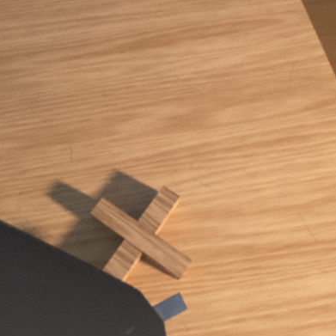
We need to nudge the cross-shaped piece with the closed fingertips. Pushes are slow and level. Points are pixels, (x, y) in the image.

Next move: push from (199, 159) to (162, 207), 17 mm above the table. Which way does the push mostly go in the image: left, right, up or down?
down

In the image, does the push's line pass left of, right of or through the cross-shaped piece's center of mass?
Through it

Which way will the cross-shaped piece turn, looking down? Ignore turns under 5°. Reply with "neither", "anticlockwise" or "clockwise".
neither
